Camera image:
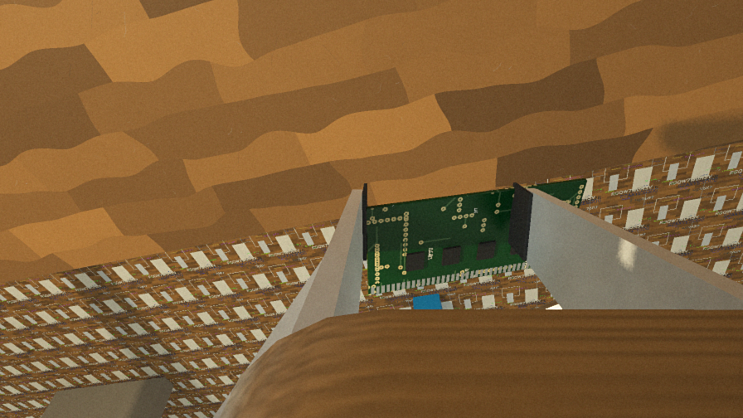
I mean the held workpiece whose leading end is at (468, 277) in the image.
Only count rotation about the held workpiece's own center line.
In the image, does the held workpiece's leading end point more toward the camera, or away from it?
away
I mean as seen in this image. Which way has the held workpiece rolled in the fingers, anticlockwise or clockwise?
anticlockwise
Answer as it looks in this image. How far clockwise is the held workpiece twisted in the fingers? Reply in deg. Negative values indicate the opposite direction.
-13.2
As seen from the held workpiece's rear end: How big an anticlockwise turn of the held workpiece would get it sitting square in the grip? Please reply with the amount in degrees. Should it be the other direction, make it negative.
-13.2
